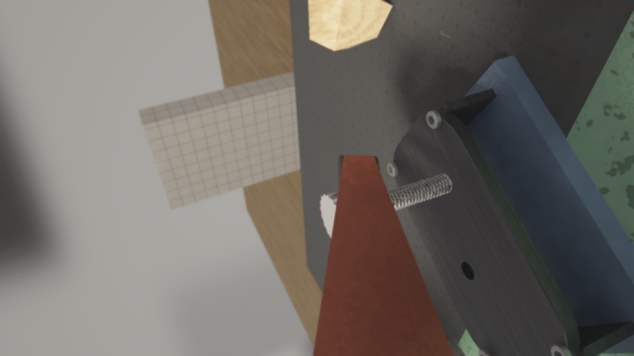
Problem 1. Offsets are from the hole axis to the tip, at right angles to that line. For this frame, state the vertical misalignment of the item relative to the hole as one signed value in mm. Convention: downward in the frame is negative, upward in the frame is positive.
+27.0 mm

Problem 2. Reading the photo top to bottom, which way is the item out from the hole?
Toward the top

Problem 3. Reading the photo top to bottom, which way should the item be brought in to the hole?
Toward the bottom

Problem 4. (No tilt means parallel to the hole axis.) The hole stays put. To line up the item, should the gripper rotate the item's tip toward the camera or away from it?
Rotate the tip 2° toward the camera.

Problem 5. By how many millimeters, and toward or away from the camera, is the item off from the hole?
22.4 mm toward the camera.

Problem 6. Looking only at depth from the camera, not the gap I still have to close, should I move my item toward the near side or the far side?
Toward the far side.

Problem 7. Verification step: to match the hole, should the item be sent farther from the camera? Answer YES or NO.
YES
